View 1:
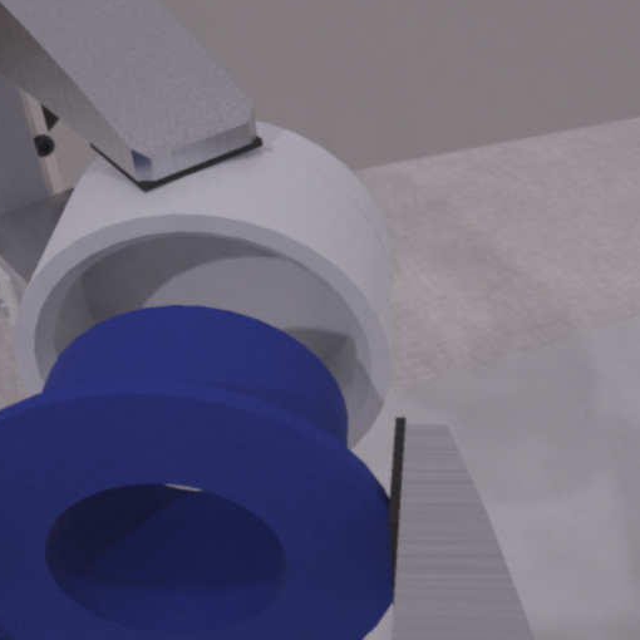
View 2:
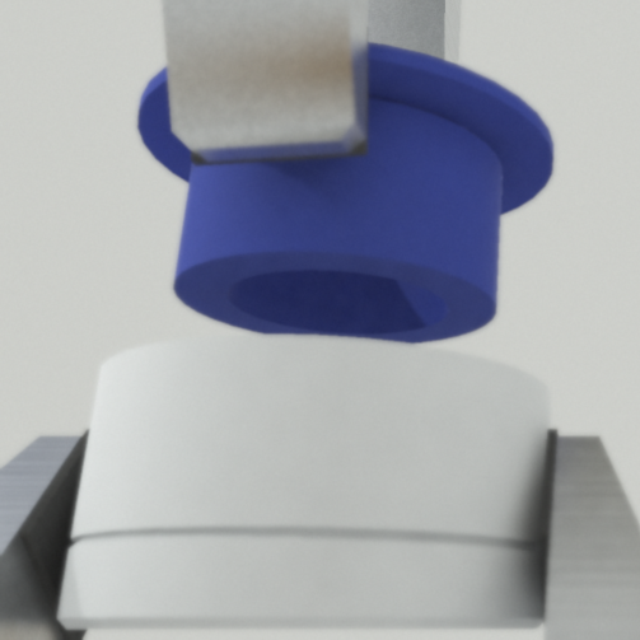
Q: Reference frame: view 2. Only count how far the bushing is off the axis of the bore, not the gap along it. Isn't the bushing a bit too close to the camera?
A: No
